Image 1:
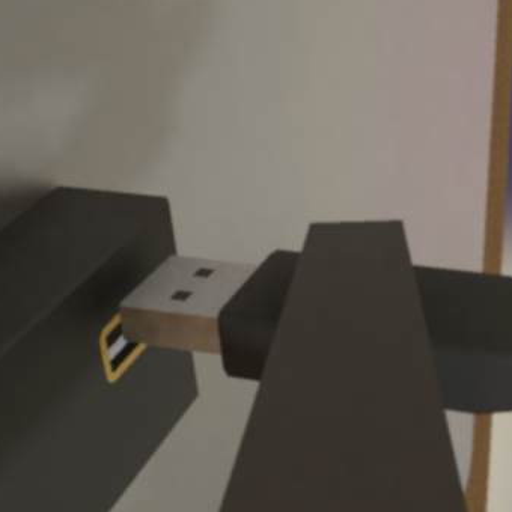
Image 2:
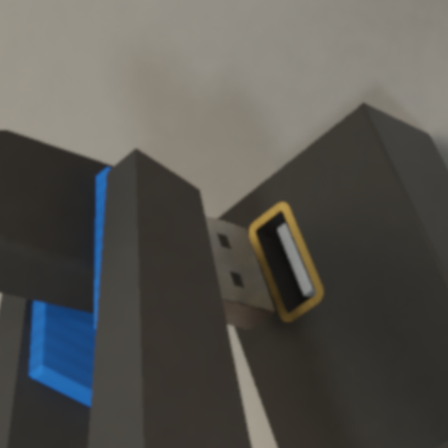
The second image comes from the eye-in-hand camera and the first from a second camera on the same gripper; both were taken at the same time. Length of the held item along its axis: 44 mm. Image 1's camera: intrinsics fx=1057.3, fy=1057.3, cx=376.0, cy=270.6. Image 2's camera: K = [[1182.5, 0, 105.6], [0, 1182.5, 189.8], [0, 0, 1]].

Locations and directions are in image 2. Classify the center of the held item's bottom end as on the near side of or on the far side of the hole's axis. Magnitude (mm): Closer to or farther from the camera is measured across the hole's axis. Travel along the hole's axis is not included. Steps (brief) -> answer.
Image 2: leading end at (248, 278), hole at (284, 261)
Image 1: leading end at (147, 296), hole at (136, 326)
Let g be the gap along the axis, d the offset away from image 2's camera, and s the offset downward in image 2
s ≈ 3.2 mm
In image 2 it looks 3.6 mm out along the axis: 0.64 g + 0.77 d - 0.01 s = 3.6
In image 1 it looks -3.3 mm across the axis (down is positive): -0.99 d - 0.16 s = -3.3
Solving: g = 2.3 mm, d = 2.8 mm
Answer: far side, 2.8 mm

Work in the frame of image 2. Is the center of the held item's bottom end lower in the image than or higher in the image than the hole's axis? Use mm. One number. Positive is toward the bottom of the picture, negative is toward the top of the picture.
3.2

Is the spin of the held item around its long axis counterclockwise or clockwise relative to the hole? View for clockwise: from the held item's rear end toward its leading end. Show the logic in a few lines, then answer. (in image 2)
Across its leading end, its midline runs from (234, 236) to (262, 322)
Matched to the hole, that would run from (232, 237) to (264, 321)
So it's rolled about 2° clockwise
Answer: clockwise
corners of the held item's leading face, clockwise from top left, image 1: (116, 304), (170, 253), (175, 289), (122, 342)
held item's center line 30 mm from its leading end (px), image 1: (414, 331)
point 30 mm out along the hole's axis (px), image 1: (395, 362)
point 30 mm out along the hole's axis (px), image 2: (103, 206)
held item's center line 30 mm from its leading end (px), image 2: (62, 226)
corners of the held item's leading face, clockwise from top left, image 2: (221, 246), (247, 227), (276, 313), (249, 331)
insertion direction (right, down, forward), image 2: [0.72, 0.23, 0.65]
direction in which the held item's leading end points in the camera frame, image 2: [0.72, 0.23, 0.65]
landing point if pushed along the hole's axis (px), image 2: (260, 281)
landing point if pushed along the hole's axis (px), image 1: (128, 293)
